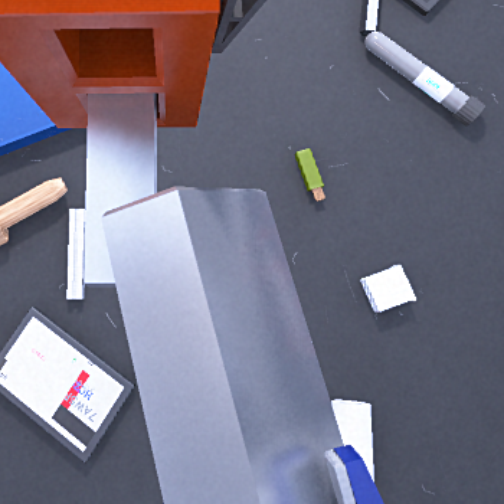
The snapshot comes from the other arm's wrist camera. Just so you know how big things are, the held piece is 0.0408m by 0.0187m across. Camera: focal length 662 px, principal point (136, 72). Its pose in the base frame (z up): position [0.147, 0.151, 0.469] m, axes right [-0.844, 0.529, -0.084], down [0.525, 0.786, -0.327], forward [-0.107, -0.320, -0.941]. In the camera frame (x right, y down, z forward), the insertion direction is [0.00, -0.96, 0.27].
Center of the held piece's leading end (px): (188, 199)
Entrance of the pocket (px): (110, 61)
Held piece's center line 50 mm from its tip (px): (256, 451)
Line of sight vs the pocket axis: 74°
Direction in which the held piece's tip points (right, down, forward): [-0.24, -0.91, 0.34]
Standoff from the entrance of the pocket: 31.9 mm
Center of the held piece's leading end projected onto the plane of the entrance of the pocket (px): (186, 60)

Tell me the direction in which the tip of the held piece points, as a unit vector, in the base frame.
[-0.32, -0.95, 0.00]

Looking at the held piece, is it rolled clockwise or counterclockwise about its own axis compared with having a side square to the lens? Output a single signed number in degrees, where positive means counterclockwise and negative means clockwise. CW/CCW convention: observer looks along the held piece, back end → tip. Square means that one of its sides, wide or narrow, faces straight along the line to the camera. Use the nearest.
+29

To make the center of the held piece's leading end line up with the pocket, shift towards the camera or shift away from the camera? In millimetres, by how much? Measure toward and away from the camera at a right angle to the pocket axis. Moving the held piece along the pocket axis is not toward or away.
Away, 1.2 mm

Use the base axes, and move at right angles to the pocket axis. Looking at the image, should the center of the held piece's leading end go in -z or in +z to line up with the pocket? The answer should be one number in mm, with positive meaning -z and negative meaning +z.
0.0

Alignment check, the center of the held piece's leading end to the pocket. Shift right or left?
Left

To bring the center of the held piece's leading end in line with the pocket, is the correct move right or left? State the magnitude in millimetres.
Left, 17.7 mm

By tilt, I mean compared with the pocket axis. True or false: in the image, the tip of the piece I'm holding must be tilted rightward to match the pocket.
True

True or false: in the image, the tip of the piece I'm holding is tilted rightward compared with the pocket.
False

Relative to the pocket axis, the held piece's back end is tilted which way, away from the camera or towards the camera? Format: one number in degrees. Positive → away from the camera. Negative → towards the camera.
-5

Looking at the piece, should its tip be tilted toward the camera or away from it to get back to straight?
toward

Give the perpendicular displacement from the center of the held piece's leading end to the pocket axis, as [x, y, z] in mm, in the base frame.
[15.0, -9.6, 0.0]

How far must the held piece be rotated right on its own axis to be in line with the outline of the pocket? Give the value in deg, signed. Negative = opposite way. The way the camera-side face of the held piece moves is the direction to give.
+32

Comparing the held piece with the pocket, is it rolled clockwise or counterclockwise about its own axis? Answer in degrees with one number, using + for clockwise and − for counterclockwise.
-32

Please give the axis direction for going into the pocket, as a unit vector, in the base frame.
[-0.54, -0.84, 0.06]
